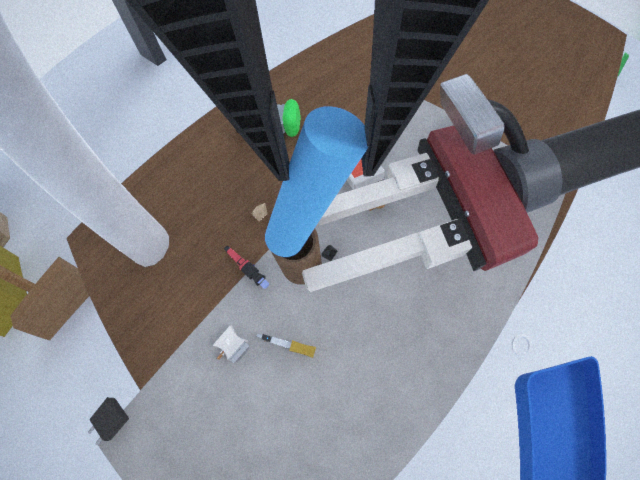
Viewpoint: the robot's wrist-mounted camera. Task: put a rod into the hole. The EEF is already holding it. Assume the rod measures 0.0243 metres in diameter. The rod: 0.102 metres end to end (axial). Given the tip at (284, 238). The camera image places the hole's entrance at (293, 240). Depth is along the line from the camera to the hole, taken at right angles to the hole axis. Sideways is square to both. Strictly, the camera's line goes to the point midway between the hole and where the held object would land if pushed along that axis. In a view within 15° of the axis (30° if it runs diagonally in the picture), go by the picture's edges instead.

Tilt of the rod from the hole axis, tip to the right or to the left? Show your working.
Tip at (284, 238)
50 mm back along its center line: (303, 200)
If it were straight, that would be at (269, 199)
The difference has a component of 31.7 px to the right
At about 2.08 px/mm, that's 31.7 / 2.08 = 15.2 mm
Its tail end leans asin(15.2 / 50) = 18° that way, so its tip points to the left
=> Left

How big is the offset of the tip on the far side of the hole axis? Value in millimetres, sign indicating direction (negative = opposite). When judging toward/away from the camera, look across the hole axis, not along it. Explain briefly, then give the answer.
Tip at (284, 238), hole at (293, 240)
Gap along the axis ≈ 15.7 mm
Pushed straight in, it lands at (287, 247)
Its miss has a component of 3.9 px nearer to the camera
Scale that way ≈ 1.4 px/mm
Offset = 3.9 / 1.4 = 2.8 mm
=> -2.8

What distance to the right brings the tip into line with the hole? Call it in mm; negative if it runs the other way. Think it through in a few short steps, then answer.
Tip at (284, 238), hole at (293, 240)
Gap along the axis ≈ 15.7 mm
Pushed straight in, it lands at (287, 247)
Its miss has a component of 7.5 px to the left
Scale that way ≈ 1.51 px/mm
Offset = 7.5 / 1.51 = 5.0 mm
=> 5.0
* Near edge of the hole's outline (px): (299, 257)
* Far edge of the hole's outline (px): (287, 224)
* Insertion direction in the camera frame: [0.05, 0.36, 0.93]
